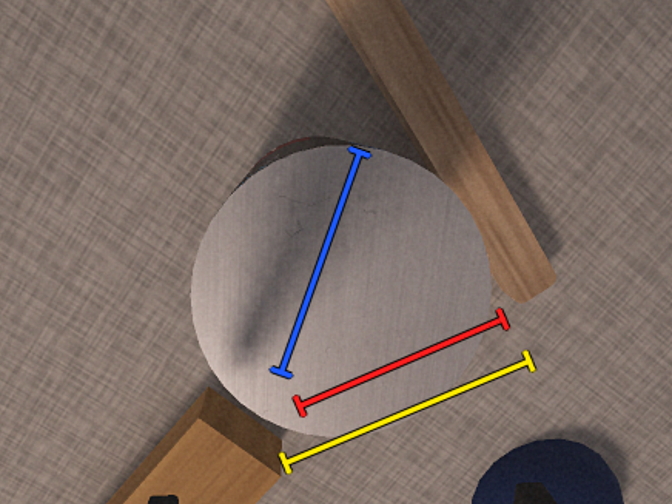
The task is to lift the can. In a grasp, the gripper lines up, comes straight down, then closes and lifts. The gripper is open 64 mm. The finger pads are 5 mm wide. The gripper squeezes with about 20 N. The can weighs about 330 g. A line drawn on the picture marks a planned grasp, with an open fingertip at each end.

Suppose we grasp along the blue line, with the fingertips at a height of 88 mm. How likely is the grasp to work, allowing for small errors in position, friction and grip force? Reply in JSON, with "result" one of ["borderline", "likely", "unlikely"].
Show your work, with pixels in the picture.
Open fingertips: [281, 372] and [359, 152]
Way in: a finger hits the can at [393, 161].
Answer: {"result": "unlikely"}
